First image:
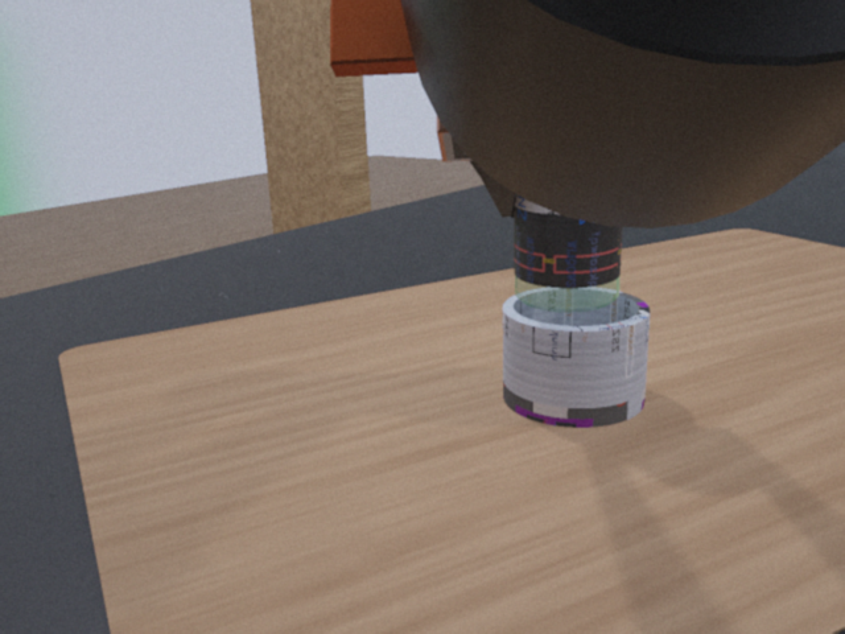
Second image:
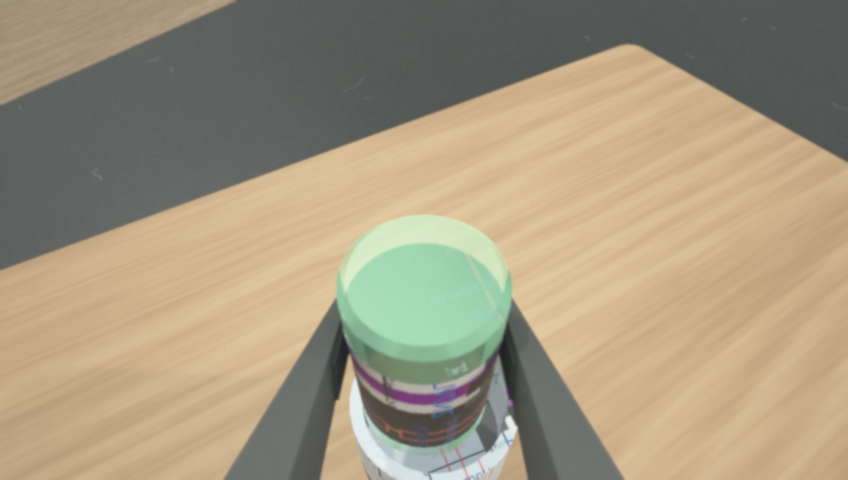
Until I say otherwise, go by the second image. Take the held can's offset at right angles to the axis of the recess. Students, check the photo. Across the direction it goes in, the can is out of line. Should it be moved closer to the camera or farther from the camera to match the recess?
Farther
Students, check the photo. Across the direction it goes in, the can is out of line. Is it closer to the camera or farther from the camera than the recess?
Closer
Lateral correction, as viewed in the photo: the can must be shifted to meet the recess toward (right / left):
Right
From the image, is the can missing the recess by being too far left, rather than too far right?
Yes
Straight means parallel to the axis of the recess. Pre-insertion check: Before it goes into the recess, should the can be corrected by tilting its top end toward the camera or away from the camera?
Its top end should be tilted 2° away from the camera.
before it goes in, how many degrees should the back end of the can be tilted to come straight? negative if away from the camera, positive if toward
-2°
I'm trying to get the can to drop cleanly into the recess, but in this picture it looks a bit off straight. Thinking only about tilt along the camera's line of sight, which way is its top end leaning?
Toward the camera
